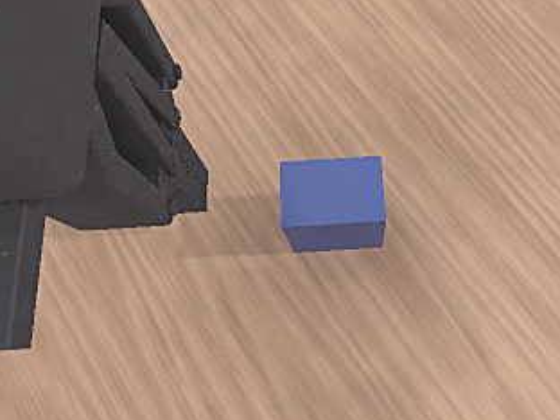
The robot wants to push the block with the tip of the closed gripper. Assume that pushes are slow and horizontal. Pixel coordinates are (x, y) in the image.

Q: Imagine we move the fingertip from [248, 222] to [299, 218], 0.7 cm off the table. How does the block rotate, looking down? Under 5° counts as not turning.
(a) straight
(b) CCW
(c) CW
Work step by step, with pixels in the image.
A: In the image, it goes mostly right.
The center of mass is at [334, 207]. Projected to the push's height, it's at [336, 216].
The push's line passes through the center of mass.
Pushing right, through the center of mass, slides it with almost no turn.
Answer: a
